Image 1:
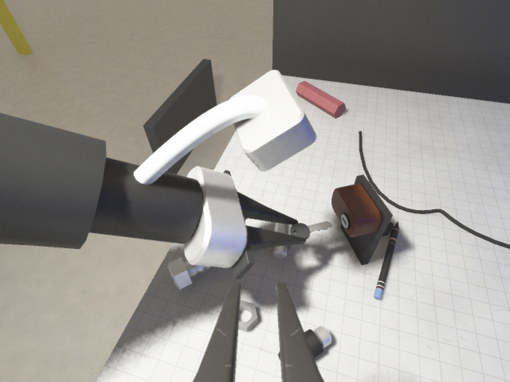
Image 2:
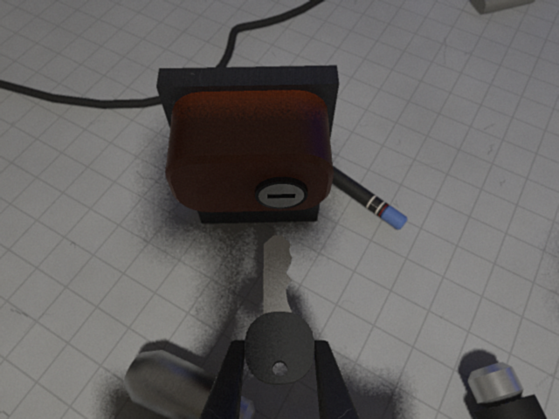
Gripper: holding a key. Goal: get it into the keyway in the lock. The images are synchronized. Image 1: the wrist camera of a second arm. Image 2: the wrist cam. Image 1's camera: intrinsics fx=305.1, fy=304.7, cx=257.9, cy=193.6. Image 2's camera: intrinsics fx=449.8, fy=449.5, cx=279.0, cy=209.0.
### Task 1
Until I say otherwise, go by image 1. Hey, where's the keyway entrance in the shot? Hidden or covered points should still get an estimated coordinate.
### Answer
(344, 221)
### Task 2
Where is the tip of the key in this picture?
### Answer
(331, 224)
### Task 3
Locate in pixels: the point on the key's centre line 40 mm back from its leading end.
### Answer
(294, 233)
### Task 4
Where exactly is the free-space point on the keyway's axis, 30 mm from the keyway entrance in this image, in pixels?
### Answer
(317, 227)
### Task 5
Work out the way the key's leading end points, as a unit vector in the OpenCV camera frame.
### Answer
[0.97, -0.20, 0.16]
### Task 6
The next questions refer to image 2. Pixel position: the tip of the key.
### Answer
(277, 237)
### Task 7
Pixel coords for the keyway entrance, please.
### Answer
(281, 196)
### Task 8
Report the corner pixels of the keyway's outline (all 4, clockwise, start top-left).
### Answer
(267, 194), (295, 193), (295, 197), (267, 198)
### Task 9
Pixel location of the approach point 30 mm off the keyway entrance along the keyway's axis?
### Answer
(284, 283)
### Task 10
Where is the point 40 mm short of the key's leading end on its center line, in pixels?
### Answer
(279, 368)
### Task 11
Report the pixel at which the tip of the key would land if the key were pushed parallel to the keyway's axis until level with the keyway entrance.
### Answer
(276, 199)
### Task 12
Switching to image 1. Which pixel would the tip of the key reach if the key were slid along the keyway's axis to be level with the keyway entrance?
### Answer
(343, 221)
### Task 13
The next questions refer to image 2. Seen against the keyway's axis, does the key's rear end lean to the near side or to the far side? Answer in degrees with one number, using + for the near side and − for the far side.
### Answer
0
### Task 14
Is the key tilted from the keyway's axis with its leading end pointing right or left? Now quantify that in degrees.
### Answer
right, 1 degree
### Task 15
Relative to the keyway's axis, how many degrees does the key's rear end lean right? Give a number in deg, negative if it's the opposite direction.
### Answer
-1
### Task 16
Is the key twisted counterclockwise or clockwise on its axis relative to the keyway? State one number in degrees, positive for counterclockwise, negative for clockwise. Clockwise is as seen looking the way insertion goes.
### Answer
0
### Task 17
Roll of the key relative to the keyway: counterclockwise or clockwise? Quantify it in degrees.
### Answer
0 degrees
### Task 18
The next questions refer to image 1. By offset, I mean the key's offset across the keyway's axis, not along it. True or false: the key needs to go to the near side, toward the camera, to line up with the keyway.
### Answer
True
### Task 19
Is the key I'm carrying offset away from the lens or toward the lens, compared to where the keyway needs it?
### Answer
It's offset away from the lens.
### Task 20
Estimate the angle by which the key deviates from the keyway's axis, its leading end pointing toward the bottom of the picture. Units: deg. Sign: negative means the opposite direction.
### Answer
0
